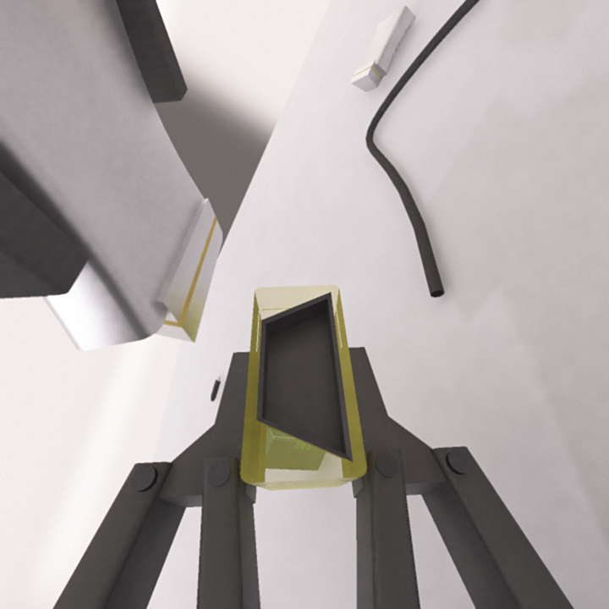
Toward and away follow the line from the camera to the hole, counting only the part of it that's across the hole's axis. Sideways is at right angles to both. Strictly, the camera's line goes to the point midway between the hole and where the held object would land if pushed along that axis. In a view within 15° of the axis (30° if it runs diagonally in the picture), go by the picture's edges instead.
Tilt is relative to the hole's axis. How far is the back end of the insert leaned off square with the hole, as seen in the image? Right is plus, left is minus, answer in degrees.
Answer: -5°

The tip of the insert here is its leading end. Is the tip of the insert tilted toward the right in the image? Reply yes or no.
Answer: yes

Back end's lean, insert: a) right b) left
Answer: b

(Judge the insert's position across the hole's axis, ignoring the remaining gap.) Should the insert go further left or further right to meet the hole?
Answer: right

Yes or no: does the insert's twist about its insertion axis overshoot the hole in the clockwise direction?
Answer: No

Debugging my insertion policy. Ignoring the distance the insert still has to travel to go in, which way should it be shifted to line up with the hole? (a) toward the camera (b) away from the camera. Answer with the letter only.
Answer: a

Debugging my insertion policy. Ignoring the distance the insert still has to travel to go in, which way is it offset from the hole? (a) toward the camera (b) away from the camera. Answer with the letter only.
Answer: b

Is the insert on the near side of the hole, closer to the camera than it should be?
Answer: No

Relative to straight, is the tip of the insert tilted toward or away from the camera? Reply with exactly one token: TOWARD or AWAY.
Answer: TOWARD

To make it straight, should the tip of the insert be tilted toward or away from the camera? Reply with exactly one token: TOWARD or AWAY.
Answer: AWAY
